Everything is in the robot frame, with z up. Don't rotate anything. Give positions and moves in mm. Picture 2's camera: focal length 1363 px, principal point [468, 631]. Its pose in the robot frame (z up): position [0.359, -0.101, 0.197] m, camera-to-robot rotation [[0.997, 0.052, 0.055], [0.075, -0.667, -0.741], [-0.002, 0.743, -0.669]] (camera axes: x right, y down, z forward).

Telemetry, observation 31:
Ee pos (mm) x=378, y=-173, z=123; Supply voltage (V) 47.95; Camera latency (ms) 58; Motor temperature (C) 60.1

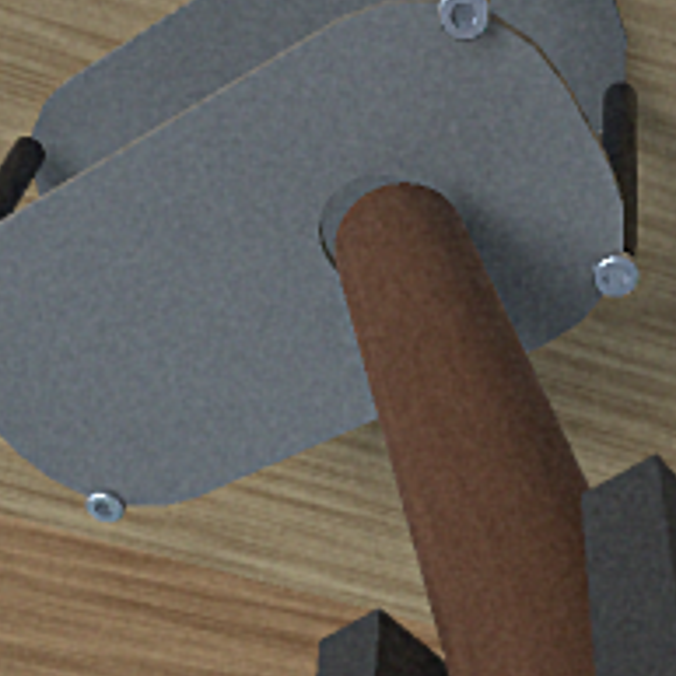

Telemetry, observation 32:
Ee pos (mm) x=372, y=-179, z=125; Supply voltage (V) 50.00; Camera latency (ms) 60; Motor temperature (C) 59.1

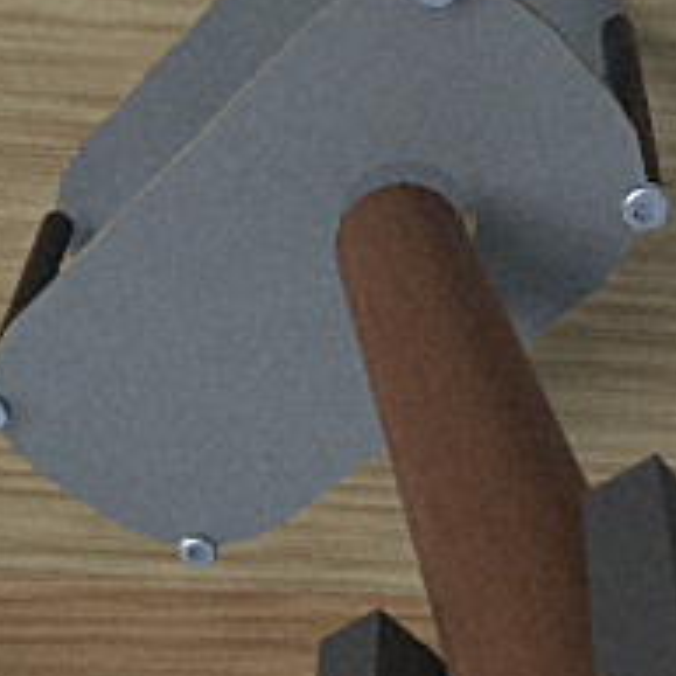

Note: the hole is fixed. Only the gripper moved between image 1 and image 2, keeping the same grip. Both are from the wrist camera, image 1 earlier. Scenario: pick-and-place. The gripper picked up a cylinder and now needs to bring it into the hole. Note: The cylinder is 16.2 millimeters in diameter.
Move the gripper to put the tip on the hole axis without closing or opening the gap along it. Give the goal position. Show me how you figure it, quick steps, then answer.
Now at x=372, y=-179, z=125
Move by x=1, y=1, z=0
x: 372 + 1 = 373
y: -179 + 1 = -178
z: 125 + 0 = 125
Final answer: x=373, y=-178, z=125
